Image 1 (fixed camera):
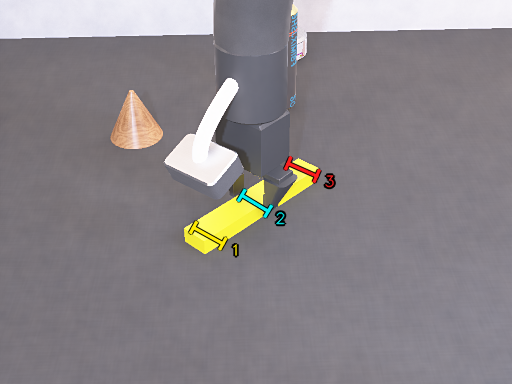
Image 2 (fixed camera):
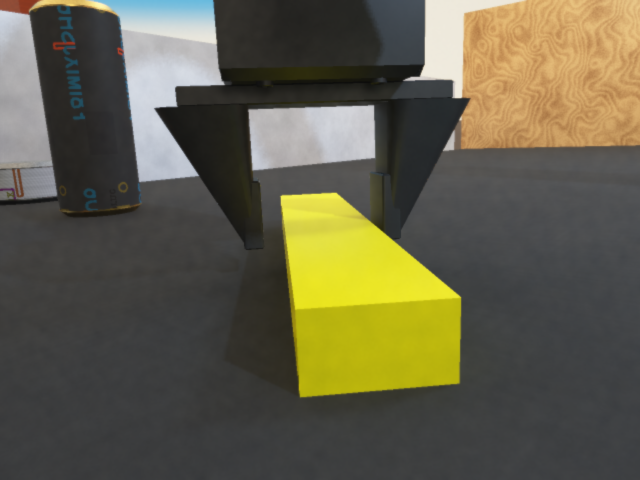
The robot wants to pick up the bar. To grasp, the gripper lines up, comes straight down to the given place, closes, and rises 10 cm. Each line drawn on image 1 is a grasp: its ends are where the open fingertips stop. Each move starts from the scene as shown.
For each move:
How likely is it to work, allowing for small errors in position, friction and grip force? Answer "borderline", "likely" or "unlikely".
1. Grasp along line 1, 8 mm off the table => likely
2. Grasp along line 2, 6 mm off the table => likely
